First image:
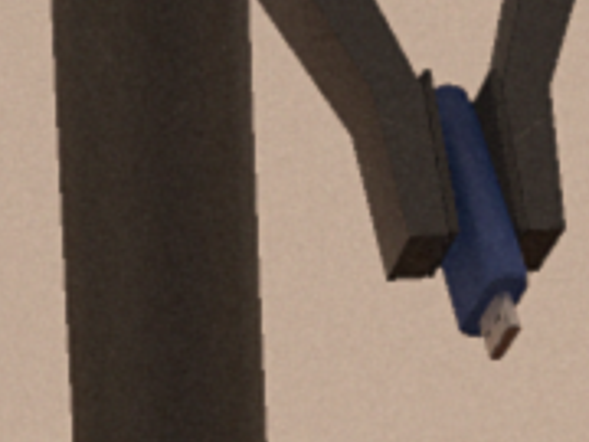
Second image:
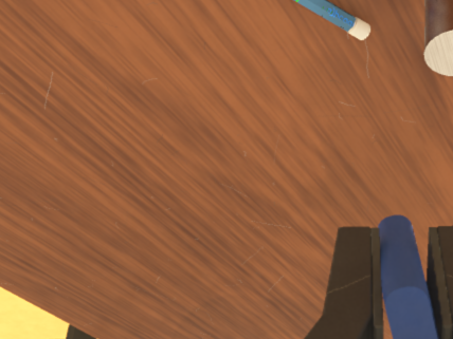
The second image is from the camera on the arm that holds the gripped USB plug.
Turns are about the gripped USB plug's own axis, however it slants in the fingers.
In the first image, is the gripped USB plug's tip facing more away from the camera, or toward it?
toward
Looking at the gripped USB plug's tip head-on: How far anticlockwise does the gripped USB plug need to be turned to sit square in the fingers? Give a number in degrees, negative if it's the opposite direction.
+13
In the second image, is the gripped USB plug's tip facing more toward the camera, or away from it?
away
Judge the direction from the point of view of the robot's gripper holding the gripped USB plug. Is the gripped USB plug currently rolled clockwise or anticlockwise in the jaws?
anticlockwise
